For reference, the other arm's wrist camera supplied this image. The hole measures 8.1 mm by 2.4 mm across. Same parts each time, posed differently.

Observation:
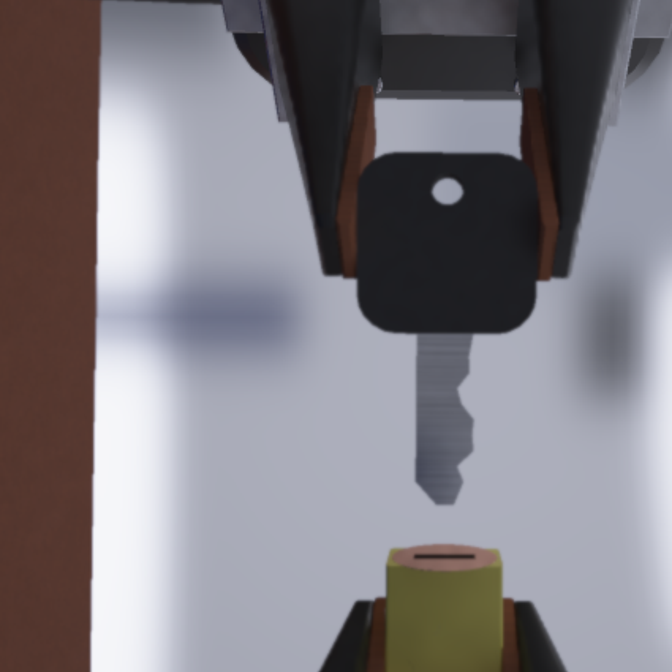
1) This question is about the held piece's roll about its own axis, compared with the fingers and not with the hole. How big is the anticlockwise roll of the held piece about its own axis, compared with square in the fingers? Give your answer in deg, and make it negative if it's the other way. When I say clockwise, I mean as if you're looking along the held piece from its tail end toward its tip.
0.0
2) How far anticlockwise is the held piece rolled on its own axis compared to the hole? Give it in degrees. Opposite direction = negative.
0.0
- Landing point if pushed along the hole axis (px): (444, 556)

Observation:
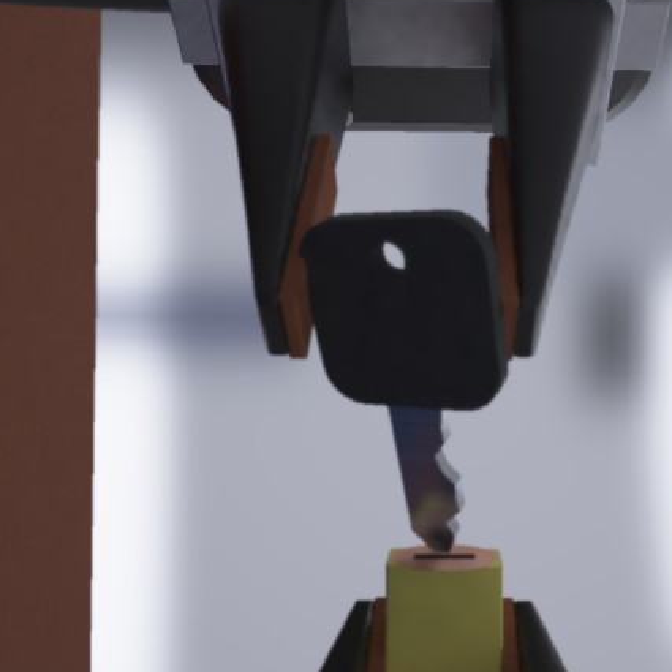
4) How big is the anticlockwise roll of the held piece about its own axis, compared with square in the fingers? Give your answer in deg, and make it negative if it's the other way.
-21.9
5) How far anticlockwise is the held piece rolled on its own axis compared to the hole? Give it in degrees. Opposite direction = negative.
-23.7
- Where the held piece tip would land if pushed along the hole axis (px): (444, 552)

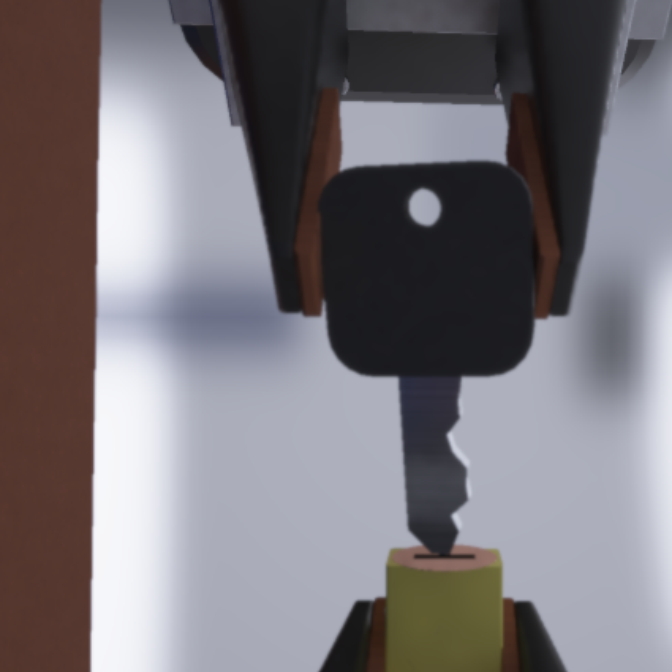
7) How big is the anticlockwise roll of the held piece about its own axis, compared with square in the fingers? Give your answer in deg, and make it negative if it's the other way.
-11.5
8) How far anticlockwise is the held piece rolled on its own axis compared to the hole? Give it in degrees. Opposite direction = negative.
-9.3
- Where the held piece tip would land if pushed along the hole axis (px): (442, 572)

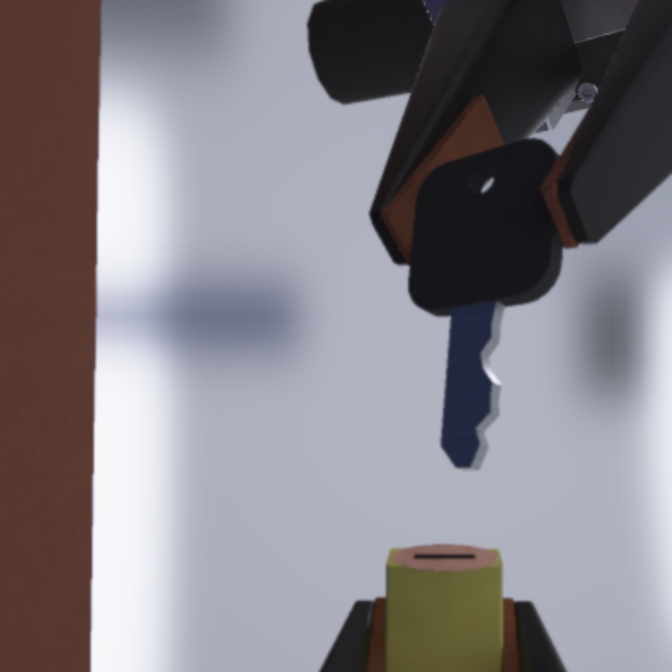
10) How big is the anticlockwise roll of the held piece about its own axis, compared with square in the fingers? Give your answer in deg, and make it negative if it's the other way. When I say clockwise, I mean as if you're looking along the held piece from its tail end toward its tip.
-0.5
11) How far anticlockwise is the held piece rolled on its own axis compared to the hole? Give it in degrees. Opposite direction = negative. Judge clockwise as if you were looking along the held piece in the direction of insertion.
-35.4
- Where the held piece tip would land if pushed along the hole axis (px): (466, 561)

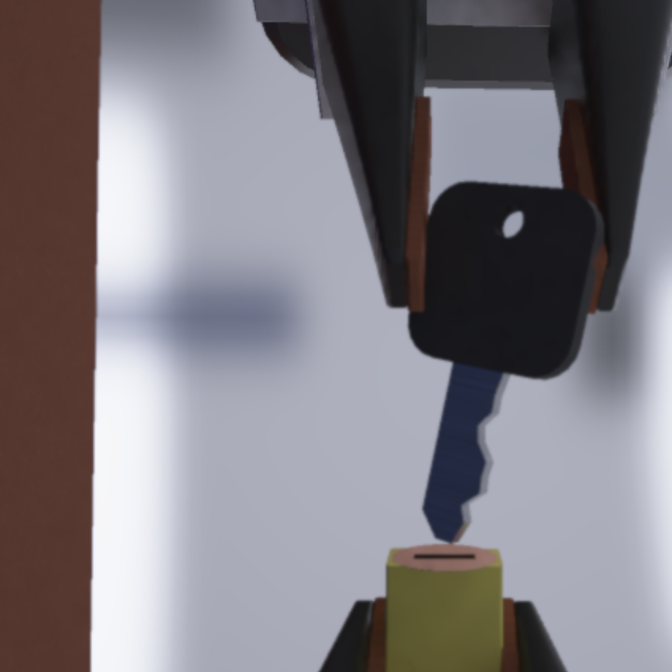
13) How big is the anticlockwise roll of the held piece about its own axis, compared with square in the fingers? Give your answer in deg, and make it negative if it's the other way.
-29.3
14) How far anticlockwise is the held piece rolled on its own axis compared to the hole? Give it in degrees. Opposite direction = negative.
-29.6
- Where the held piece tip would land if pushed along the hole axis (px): (446, 563)

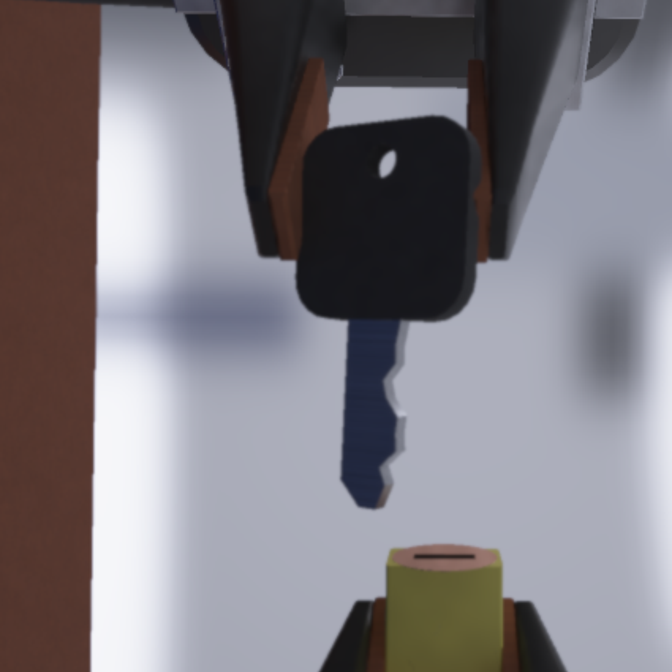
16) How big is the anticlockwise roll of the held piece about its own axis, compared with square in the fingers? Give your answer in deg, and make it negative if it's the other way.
-26.8
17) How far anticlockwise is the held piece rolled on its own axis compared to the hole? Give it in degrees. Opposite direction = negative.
-26.8
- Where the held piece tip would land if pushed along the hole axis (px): (370, 576)

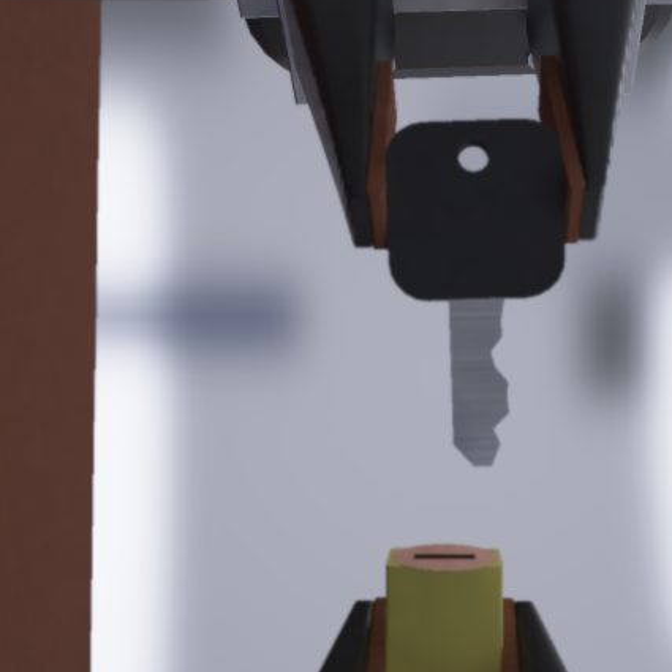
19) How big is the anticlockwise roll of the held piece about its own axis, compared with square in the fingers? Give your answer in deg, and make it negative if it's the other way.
0.0
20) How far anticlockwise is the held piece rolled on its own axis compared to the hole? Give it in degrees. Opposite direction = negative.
-0.8
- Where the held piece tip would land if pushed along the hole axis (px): (482, 552)

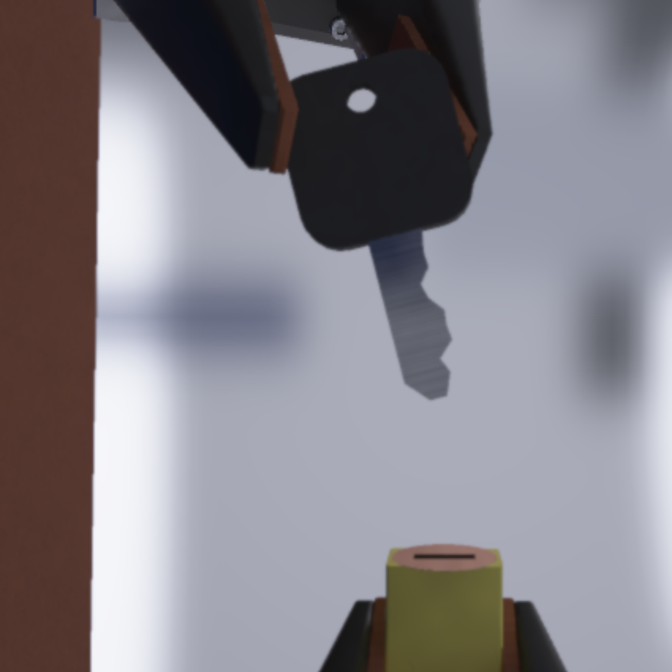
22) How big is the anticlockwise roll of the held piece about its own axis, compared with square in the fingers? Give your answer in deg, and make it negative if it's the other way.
-26.1
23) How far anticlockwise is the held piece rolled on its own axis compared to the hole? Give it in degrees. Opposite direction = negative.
-0.7
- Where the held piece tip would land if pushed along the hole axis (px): (437, 553)
